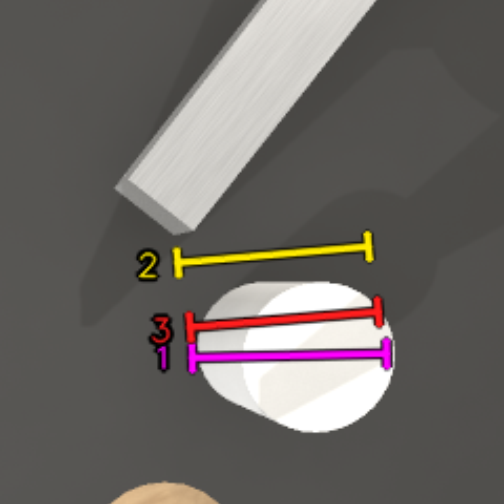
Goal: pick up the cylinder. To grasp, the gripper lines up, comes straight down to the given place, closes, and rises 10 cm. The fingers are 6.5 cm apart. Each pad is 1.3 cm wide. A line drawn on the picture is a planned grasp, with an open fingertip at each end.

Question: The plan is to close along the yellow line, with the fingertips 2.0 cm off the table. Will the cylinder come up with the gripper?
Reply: No.
